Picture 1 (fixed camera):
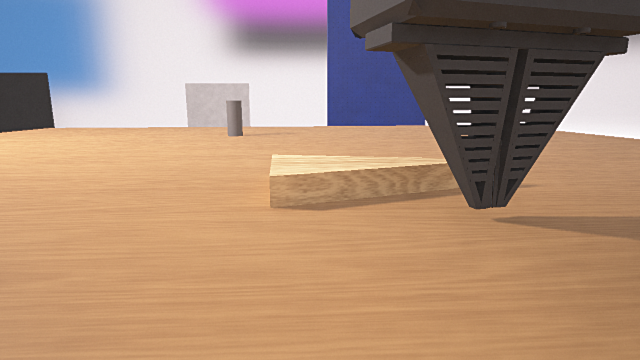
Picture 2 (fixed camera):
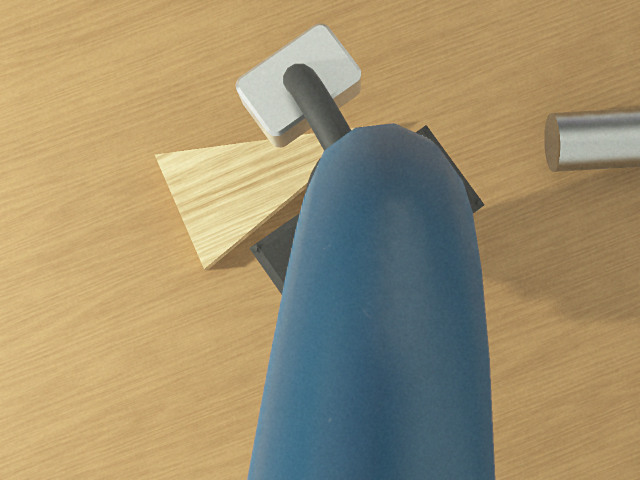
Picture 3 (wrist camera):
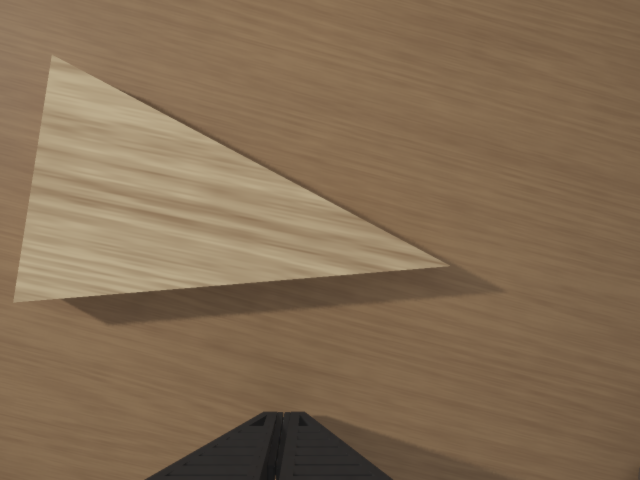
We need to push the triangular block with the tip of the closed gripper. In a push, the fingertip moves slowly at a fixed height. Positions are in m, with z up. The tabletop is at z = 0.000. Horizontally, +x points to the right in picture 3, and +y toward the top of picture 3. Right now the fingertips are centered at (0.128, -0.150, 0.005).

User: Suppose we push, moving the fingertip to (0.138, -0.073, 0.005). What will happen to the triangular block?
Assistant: It slides, and turns counterclockwise by about 30° (seen from above).

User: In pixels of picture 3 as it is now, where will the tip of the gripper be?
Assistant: (314, 185)

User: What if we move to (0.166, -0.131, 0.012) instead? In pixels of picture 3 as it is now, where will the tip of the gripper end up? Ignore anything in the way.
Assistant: (403, 372)
